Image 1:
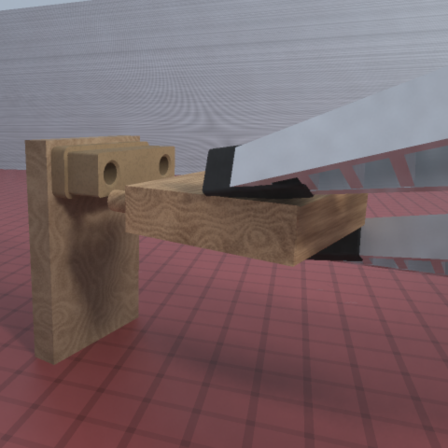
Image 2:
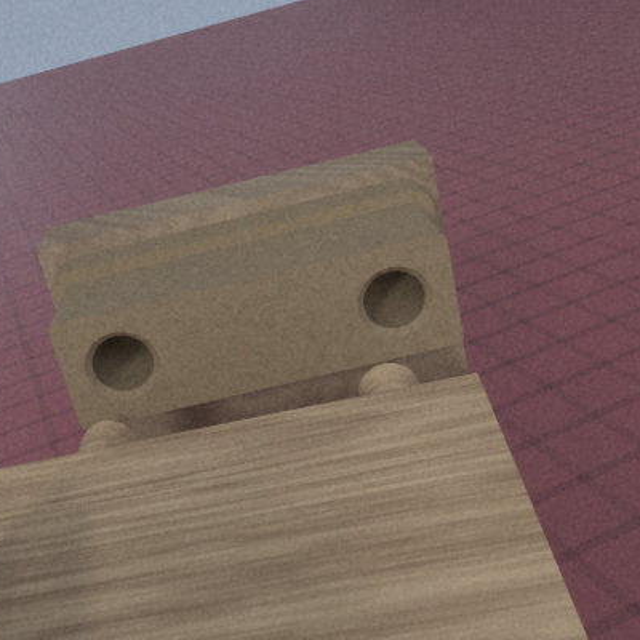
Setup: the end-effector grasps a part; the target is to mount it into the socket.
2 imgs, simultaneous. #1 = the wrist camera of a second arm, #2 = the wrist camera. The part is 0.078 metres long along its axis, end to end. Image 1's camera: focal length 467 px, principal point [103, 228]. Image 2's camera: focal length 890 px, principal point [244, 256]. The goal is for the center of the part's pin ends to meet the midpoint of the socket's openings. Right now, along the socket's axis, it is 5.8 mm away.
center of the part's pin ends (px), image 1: [146, 193]
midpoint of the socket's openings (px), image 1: [140, 169]
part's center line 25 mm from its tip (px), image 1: [195, 199]
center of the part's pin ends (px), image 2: [247, 416]
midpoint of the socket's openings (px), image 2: [258, 334]
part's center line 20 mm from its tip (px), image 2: [240, 501]
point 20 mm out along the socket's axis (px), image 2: [267, 400]
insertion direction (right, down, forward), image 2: [-0.04, -0.33, 0.94]
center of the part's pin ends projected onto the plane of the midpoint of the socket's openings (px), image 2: [246, 397]
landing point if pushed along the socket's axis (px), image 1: [135, 192]

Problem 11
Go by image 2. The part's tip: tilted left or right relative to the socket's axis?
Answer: right

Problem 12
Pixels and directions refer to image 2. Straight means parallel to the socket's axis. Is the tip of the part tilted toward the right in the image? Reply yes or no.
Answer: yes

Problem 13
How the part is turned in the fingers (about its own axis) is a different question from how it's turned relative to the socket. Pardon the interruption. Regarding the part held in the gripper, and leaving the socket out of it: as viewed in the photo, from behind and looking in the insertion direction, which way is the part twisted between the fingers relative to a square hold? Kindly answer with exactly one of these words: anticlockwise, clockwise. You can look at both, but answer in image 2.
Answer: anticlockwise

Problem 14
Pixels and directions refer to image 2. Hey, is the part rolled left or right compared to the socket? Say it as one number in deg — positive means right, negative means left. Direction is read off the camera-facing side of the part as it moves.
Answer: -1

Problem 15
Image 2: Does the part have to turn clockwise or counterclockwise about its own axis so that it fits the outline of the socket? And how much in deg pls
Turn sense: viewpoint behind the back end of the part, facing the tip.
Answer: 1 degree clockwise

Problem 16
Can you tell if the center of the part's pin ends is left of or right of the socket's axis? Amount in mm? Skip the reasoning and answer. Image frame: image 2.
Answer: 2.8 mm left

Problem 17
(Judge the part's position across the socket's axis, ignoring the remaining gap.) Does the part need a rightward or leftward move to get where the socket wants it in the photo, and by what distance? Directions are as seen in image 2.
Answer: Rightward, 2.8 mm

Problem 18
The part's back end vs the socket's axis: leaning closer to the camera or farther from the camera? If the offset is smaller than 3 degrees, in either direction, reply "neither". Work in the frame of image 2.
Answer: neither

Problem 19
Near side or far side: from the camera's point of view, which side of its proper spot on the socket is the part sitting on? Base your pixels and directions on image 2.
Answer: Far side

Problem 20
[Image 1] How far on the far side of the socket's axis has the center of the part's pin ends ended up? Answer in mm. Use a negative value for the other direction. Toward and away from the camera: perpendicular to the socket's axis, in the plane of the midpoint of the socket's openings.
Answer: -2.6

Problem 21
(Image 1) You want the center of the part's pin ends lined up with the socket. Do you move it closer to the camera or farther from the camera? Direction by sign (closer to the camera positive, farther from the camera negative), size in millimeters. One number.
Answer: -2.6
